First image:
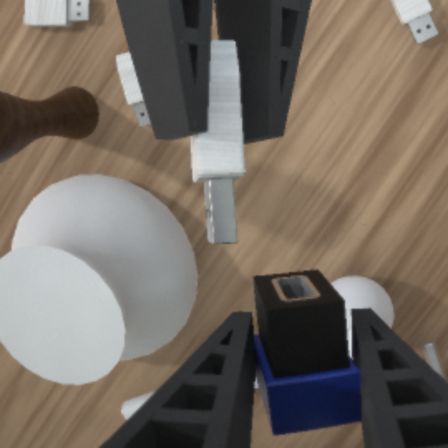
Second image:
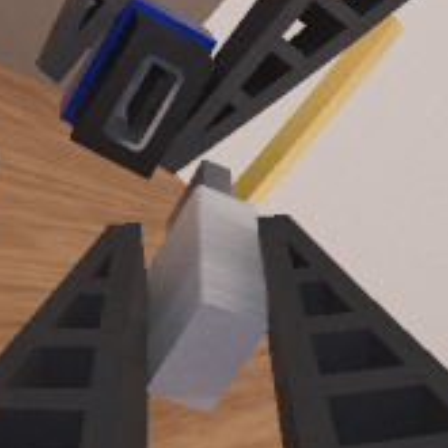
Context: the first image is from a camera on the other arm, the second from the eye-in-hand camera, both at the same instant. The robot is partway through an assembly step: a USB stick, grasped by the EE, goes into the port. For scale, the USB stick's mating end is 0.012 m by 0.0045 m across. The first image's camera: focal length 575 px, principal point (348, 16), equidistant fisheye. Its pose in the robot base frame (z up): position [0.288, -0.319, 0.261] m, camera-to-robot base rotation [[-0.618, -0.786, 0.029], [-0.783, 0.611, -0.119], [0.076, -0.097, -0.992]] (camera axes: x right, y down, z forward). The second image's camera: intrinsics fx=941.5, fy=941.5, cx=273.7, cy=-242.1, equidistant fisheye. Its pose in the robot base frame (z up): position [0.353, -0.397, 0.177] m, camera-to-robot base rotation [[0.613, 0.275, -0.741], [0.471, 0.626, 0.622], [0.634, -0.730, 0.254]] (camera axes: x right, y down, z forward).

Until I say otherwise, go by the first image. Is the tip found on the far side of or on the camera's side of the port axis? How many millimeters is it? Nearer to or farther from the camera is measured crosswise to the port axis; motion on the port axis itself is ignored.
6 mm to the far side
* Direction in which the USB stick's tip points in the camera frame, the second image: [-0.09, -0.06, 0.99]
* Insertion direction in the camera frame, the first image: [0.07, 0.99, -0.15]
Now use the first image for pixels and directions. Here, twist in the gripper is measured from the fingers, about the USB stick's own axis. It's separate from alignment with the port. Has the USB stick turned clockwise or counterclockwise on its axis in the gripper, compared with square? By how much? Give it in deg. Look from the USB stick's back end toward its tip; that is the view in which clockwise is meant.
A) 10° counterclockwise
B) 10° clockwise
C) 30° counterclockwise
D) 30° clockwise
D
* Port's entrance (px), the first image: (294, 287)
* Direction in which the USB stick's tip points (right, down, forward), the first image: [0.10, 0.94, -0.32]
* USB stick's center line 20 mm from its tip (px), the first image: (215, 138)
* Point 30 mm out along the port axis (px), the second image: (161, 172)
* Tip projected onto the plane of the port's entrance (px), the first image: (226, 283)
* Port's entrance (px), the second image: (143, 103)
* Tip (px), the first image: (222, 242)
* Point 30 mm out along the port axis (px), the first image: (282, 124)
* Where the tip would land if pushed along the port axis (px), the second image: (191, 176)
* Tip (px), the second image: (198, 195)
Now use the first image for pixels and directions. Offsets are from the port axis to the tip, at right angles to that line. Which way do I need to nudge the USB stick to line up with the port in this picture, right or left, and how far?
Right, 12 mm
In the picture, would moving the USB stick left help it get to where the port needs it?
No
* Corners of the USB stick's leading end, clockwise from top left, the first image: (207, 241), (230, 240), (238, 243), (213, 244)
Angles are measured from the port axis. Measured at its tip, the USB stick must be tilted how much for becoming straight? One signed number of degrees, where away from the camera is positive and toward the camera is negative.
+10°
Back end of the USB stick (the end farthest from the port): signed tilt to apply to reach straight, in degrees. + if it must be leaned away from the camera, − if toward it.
-10°
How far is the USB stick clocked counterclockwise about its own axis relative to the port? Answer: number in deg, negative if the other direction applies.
+4
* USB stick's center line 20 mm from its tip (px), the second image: (201, 273)
